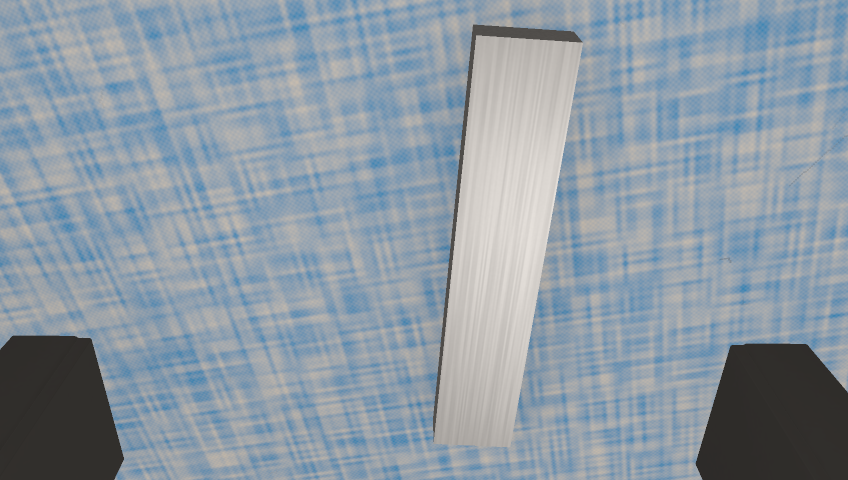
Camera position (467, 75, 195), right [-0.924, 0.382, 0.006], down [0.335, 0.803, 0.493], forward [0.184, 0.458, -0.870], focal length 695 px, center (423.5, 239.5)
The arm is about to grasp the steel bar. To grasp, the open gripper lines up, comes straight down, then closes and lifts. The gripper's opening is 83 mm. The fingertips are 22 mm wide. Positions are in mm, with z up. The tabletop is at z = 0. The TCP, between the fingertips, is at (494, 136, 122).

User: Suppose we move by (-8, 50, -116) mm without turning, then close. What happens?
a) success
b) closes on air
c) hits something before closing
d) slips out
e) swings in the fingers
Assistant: a
